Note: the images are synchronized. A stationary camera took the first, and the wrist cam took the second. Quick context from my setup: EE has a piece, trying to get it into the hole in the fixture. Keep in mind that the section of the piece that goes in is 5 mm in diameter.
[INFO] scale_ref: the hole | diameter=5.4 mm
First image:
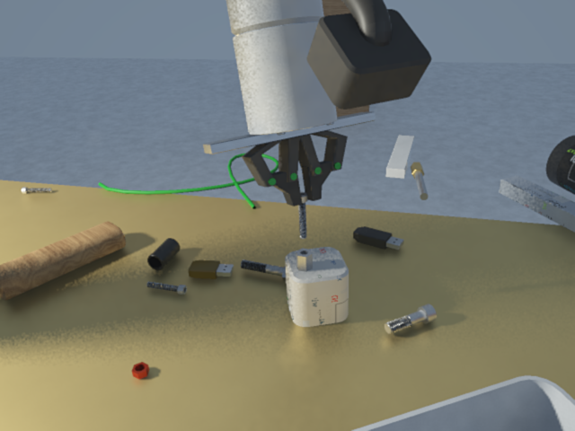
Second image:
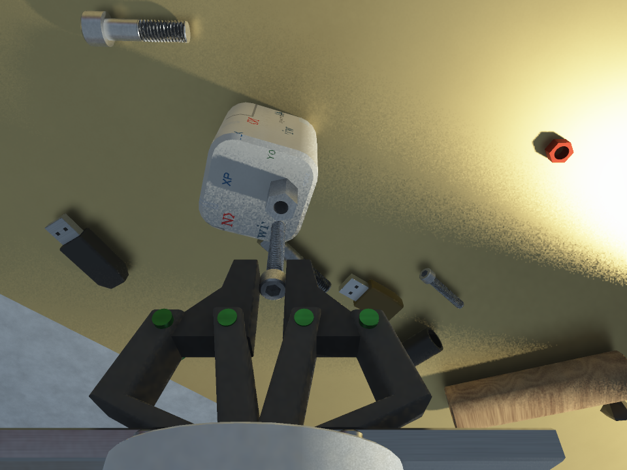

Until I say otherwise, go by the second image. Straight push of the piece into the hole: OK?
Yes. It's lined up and straight, so slide it straight in.
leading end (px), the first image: [303, 237]
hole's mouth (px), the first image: [304, 252]
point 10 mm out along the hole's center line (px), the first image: [303, 240]
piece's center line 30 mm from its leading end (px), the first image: [301, 198]
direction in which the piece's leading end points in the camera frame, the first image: [0.05, 0.88, 0.47]
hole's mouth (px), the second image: [280, 207]
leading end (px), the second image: [278, 226]
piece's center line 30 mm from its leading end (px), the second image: [273, 283]
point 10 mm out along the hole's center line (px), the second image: [279, 222]
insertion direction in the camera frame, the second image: [-0.01, -0.54, 0.84]
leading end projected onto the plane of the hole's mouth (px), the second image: [280, 207]
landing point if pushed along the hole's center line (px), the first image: [304, 252]
